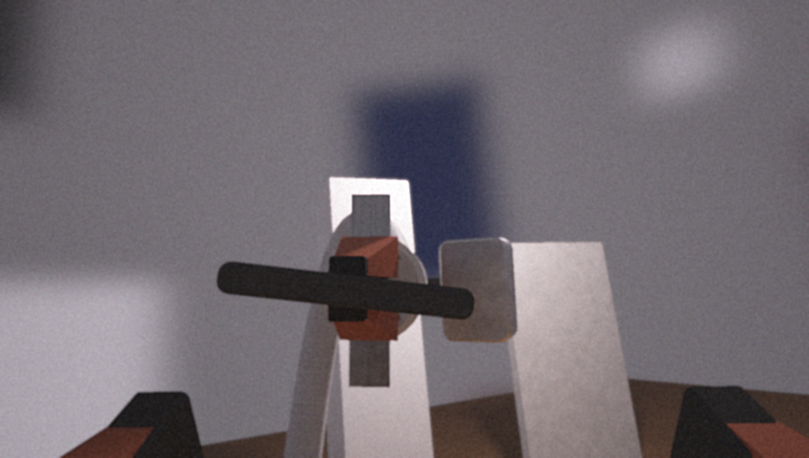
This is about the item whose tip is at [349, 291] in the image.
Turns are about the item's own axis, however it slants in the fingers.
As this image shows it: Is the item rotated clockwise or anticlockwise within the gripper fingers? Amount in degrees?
7 degrees clockwise

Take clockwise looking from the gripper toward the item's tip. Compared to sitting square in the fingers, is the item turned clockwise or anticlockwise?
anticlockwise

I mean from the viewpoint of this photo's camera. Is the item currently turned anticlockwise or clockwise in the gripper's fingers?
clockwise

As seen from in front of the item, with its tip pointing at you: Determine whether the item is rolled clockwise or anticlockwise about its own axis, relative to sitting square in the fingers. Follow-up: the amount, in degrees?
7 degrees clockwise
